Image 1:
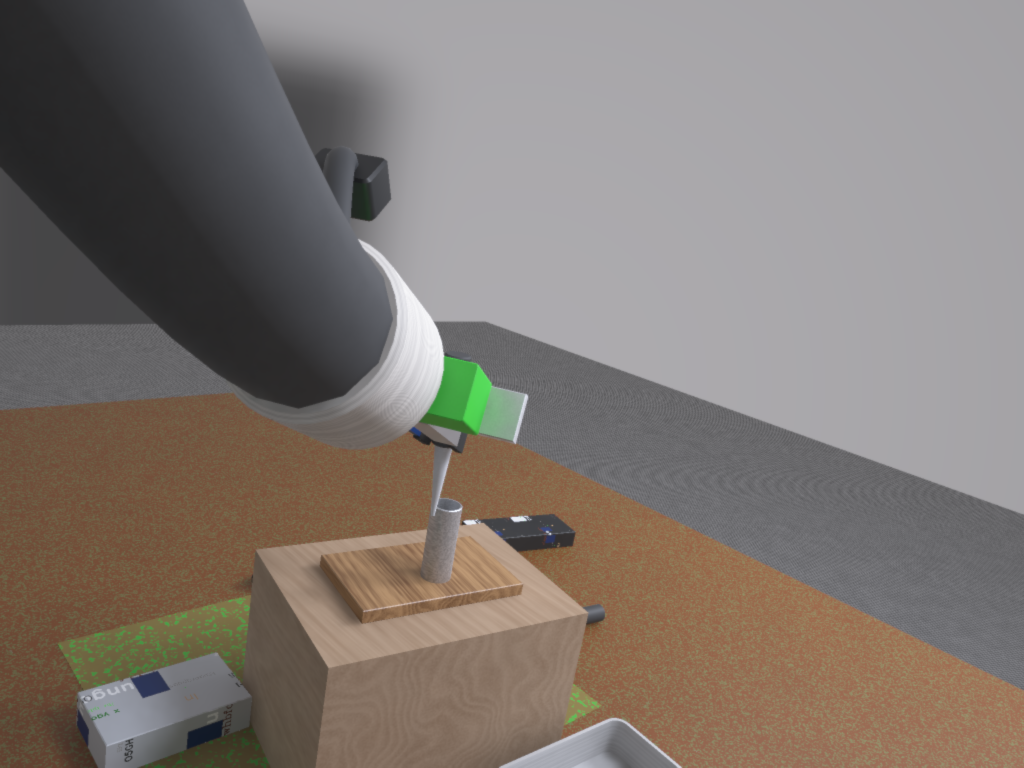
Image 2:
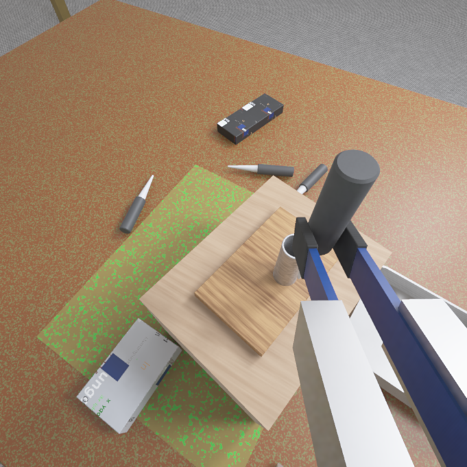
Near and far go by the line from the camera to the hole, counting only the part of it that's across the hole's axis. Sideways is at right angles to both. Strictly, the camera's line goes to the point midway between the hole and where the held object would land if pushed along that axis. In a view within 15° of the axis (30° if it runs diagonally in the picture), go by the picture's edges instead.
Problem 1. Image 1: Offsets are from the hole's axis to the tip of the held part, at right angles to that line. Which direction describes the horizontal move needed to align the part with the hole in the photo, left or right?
Right

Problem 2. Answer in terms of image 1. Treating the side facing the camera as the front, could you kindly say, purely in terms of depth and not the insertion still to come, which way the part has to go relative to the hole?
Toward the back

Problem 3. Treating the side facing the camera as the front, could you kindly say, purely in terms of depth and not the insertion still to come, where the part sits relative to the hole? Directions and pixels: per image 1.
In front of it

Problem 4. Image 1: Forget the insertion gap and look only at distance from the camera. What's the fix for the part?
Move it away from the camera.
